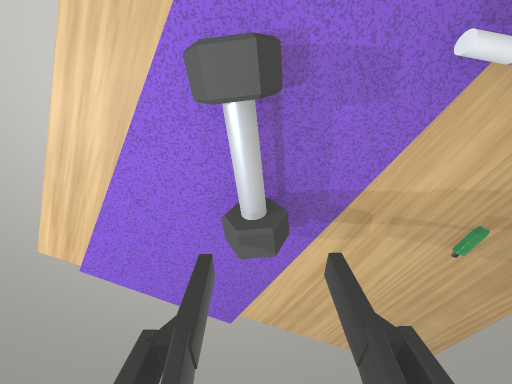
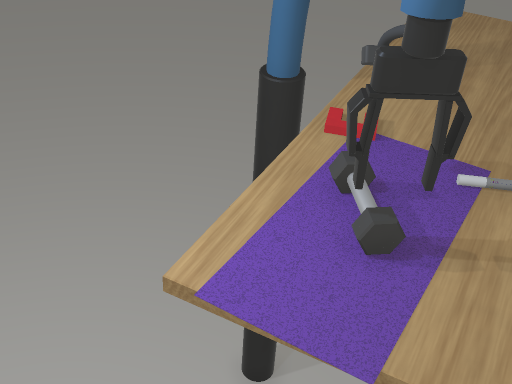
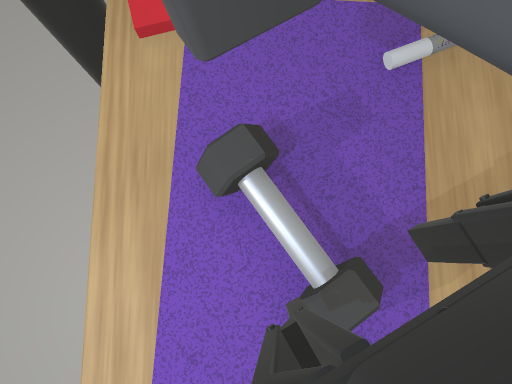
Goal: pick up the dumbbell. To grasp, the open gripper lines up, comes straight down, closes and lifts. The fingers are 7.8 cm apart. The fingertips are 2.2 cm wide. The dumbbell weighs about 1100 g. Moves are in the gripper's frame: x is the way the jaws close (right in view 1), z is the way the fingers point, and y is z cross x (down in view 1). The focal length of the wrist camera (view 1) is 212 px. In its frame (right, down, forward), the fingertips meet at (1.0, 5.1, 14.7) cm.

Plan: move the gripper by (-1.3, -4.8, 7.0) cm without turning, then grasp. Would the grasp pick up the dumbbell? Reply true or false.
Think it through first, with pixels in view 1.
Open fingertips: (207, 164) and (296, 163)
Their height above the table: 2.0 cm
Way in: clear.
The fingers overlap it by 2.0 cm from their tips.
Width at the pads: 2.5 cm
Once gripped, the pads press on it about 5° from head-on.
Weight: about 1100 g
Center of mass: (247, 163), 0.4 cm horizontally from the middle of where it's gripped
The pads can hold that.
Answer: true

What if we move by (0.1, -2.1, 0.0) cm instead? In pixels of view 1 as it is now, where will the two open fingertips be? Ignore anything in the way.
(212, 243) and (333, 241)

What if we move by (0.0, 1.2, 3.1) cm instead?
(221, 247) and (313, 246)
